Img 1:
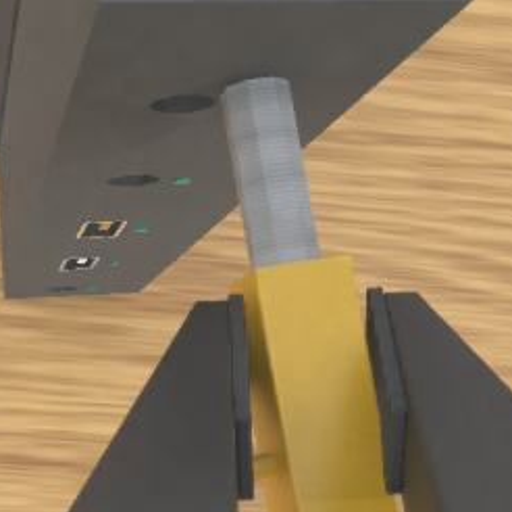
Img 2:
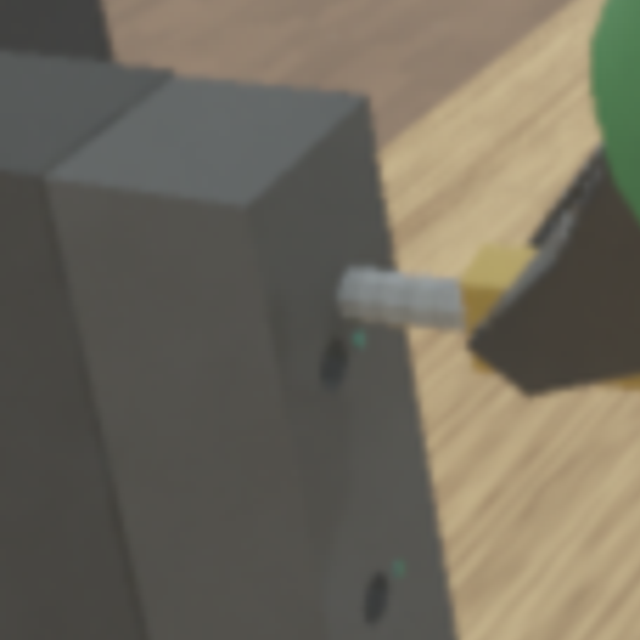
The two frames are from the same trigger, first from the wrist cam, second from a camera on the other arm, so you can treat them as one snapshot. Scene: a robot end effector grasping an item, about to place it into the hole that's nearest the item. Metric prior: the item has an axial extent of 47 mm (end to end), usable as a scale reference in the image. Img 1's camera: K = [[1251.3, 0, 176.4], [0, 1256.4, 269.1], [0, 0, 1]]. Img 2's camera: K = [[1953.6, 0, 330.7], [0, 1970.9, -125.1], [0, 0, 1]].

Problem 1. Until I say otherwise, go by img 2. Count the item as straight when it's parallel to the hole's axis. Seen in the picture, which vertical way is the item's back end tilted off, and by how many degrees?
Up, 3.2°

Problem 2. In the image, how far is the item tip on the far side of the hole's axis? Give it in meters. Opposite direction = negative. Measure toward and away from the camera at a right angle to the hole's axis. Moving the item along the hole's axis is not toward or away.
0.000

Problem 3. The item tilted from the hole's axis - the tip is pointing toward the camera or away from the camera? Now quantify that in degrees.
Toward, 4.6°

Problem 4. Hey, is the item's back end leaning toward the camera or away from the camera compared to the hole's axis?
Away
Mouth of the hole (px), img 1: (183, 104)
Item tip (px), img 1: (254, 86)
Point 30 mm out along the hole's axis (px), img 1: (207, 431)
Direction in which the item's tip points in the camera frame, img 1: [-0.17, -0.98, 0.11]
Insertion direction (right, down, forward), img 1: [-0.07, -0.99, 0.13]
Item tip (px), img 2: (349, 294)
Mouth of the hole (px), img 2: (334, 365)
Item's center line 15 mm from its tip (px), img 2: (466, 306)
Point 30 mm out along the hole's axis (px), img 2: (565, 409)
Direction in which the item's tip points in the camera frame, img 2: [-0.90, 0.00, 0.44]
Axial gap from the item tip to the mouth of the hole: 0.000 m
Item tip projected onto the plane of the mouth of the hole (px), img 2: (346, 293)
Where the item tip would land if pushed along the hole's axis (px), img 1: (253, 82)
